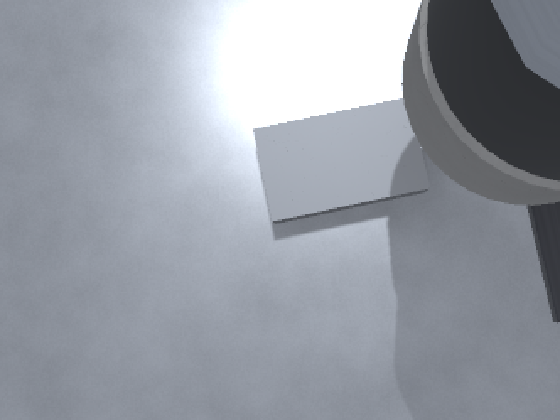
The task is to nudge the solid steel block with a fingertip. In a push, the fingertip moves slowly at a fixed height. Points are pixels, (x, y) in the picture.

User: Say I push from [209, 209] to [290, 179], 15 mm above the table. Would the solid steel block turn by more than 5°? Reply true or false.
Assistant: false
